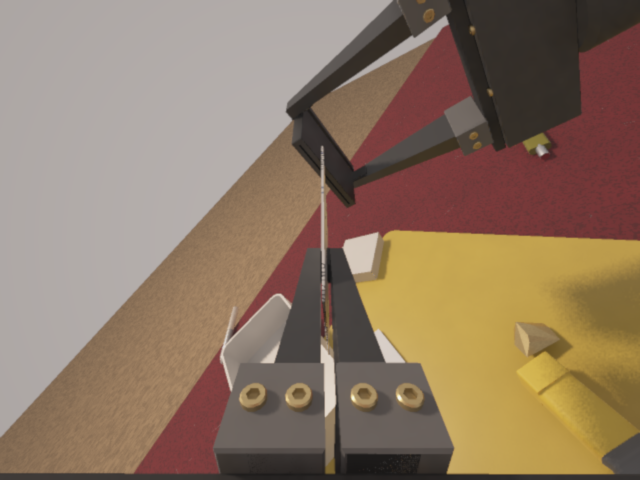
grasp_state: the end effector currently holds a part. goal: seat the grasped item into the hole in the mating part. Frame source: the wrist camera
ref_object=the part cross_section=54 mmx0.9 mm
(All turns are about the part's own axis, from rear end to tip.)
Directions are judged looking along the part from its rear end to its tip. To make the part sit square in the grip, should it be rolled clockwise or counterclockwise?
clockwise
